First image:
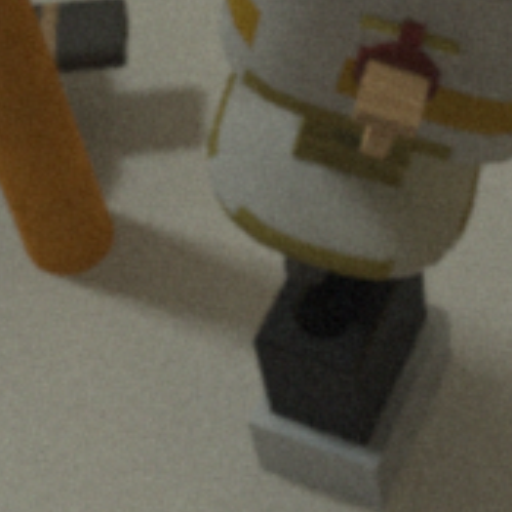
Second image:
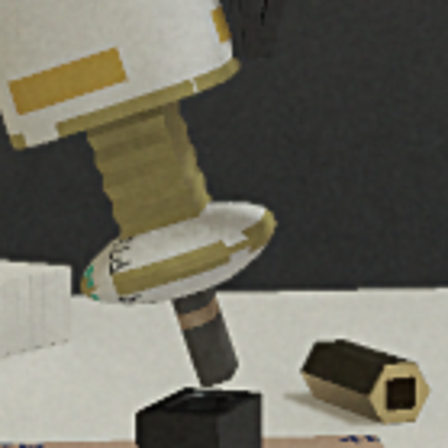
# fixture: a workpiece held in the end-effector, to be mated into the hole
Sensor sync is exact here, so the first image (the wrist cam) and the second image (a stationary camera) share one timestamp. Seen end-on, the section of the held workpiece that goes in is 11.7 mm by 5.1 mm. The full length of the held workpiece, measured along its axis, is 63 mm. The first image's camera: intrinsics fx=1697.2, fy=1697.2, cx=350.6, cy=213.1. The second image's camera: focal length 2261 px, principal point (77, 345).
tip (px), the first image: (310, 245)
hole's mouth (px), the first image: (337, 288)
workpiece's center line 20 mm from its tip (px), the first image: (350, 142)
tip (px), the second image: (220, 376)
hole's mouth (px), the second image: (200, 400)
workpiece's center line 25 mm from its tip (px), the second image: (165, 215)
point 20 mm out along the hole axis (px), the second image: (198, 266)
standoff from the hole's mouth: 4 mm
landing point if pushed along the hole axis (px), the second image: (220, 404)
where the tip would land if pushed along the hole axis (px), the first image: (313, 265)
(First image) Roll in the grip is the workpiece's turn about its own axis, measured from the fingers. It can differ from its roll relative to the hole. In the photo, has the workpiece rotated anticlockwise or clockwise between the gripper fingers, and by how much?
It has rotated 10° clockwise between the fingers.
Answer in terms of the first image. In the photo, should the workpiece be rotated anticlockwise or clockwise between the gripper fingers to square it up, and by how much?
It should be rotated 10° anticlockwise between the fingers.
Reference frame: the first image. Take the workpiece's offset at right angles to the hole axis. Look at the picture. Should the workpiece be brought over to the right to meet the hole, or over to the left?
right
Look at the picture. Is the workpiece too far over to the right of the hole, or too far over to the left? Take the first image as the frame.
left
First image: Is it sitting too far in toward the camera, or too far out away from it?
Too far out away from it
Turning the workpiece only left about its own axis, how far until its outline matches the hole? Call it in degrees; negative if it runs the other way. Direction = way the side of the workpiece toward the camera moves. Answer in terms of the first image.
+12
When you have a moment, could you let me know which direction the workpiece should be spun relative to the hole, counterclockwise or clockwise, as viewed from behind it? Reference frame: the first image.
Clockwise
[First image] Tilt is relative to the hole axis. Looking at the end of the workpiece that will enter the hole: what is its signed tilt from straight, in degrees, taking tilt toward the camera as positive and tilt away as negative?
-3°
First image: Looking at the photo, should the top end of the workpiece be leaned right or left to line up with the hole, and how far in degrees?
Left, 17°
